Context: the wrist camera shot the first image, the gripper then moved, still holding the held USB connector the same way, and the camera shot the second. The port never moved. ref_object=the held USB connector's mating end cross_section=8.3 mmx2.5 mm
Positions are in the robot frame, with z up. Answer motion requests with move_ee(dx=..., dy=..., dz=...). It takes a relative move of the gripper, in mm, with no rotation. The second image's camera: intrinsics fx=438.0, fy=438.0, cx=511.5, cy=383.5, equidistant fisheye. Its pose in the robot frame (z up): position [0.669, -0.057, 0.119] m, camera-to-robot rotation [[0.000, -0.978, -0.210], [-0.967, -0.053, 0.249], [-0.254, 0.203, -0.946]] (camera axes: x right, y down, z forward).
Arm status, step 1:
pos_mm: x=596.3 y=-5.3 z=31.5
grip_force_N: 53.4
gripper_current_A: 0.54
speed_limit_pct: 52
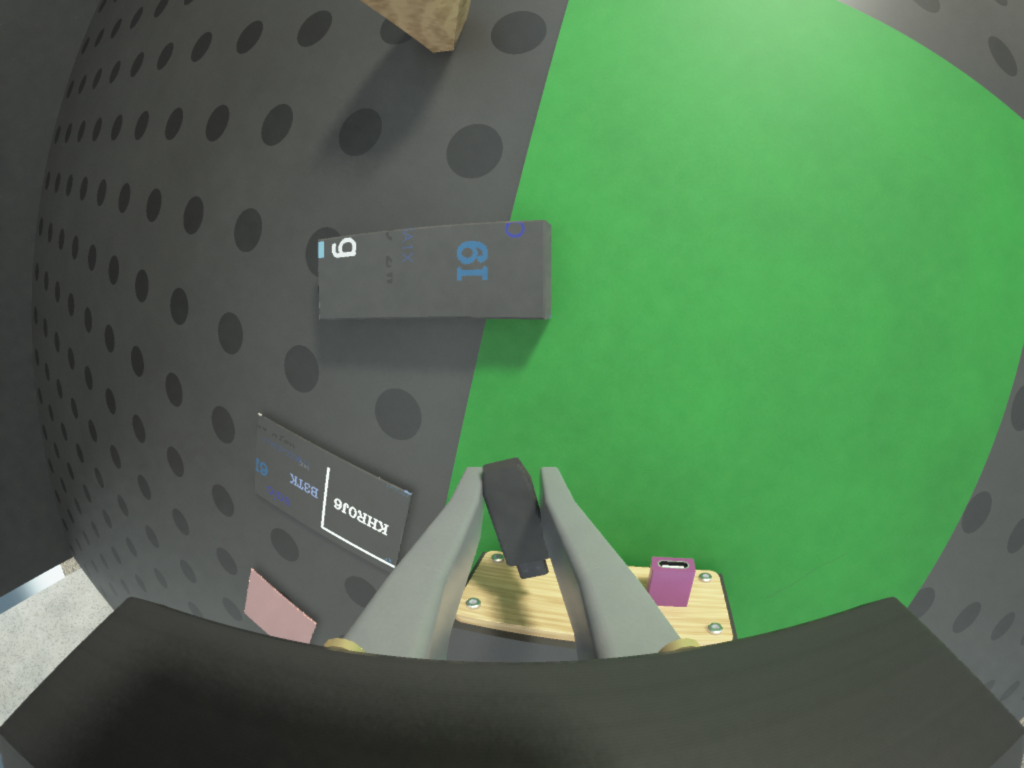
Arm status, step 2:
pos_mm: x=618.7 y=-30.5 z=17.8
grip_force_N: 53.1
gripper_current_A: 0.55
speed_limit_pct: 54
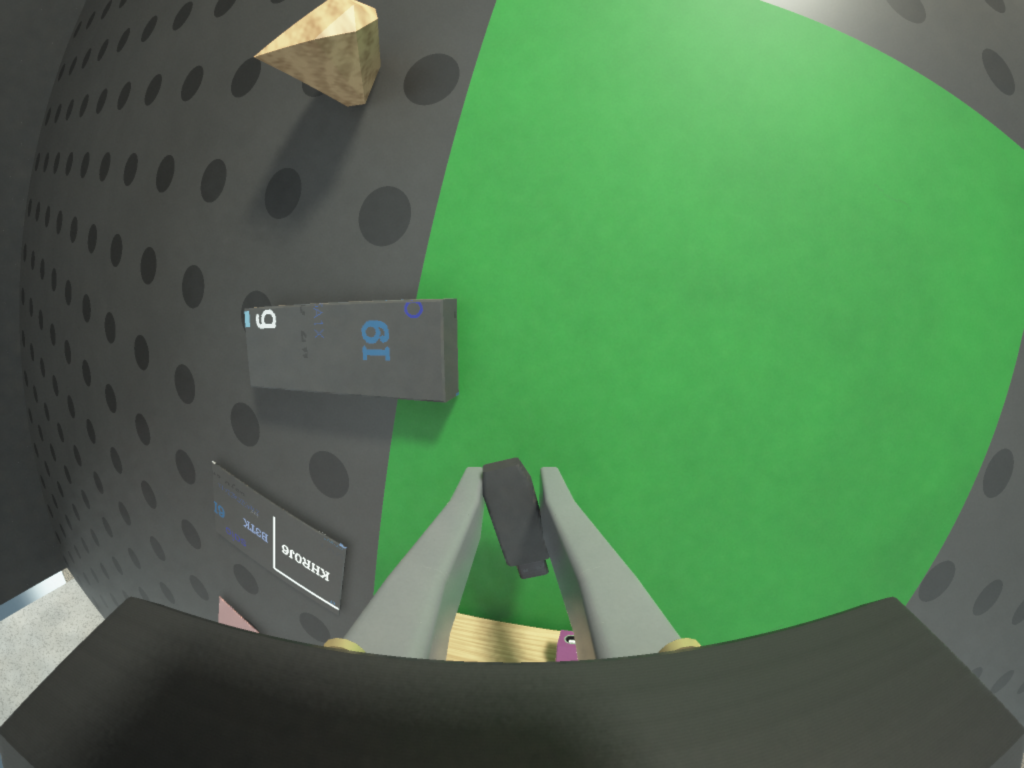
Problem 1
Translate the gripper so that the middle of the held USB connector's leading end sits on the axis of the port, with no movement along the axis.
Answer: move_ee(dx=0.0, dy=-14.9, dz=0.6)

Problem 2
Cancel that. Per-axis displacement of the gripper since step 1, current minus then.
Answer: x=22.4 y=-25.2 z=-13.7

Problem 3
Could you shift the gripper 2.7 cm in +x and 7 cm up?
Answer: move_ee(dx=27.0, dy=0.0, dz=70.0)
